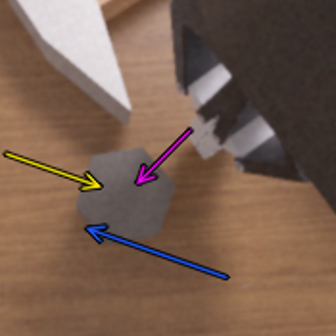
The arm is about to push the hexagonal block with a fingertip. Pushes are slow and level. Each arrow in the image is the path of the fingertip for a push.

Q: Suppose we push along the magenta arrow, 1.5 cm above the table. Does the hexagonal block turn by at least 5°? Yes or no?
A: No
